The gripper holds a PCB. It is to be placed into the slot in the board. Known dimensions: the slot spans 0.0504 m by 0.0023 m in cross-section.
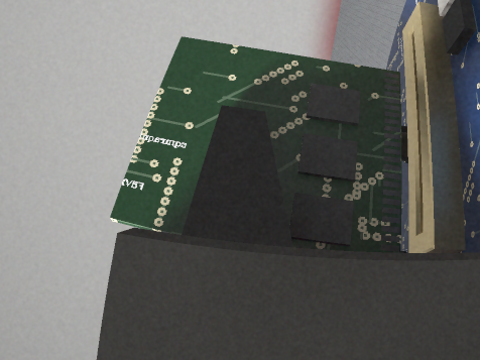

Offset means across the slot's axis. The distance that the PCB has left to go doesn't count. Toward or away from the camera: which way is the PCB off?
Toward the camera
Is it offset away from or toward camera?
Toward
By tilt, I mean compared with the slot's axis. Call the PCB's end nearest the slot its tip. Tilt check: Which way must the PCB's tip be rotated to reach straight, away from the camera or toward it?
The tip must be rotated 6° away from the camera.
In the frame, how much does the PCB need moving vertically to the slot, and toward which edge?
9 mm, toward the top edge
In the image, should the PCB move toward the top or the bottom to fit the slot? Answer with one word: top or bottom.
top
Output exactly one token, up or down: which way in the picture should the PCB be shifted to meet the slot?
up
